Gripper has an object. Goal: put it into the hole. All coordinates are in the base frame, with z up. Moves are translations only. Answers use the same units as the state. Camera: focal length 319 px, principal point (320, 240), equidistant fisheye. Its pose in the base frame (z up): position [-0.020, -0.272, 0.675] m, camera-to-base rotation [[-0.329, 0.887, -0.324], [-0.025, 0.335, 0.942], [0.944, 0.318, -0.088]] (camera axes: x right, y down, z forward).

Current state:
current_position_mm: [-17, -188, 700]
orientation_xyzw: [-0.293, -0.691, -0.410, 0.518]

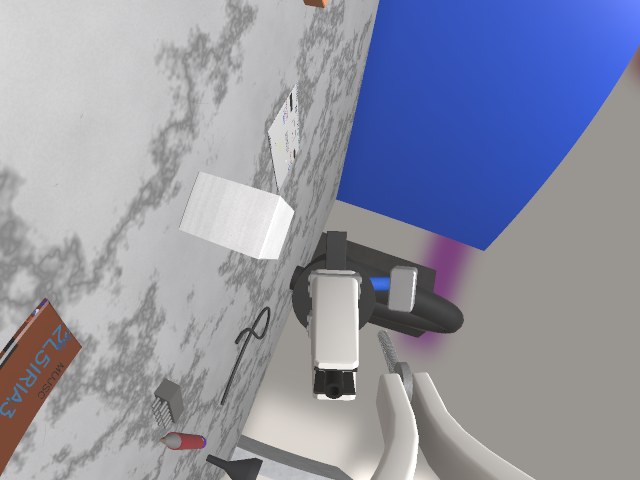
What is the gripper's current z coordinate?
700 mm
